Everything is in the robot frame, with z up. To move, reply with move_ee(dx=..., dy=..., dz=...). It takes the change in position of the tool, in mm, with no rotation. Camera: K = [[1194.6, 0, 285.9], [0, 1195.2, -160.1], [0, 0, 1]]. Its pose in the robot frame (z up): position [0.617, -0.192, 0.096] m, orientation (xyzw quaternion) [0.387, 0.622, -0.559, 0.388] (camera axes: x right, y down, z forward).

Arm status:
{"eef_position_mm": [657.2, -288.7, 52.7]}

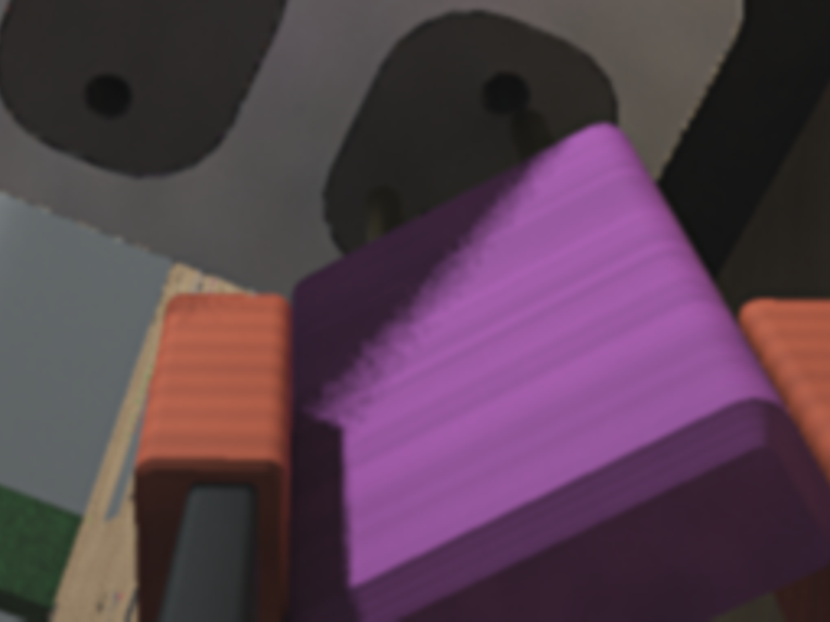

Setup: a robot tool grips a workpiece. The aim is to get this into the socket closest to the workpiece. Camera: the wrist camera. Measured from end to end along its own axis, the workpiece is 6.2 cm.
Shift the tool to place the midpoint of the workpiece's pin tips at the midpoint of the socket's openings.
move_ee(dx=-0.3, dy=-1.4, dz=-2.2)
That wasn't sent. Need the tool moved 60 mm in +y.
move_ee(dx=0.0, dy=60.0, dz=0.0)
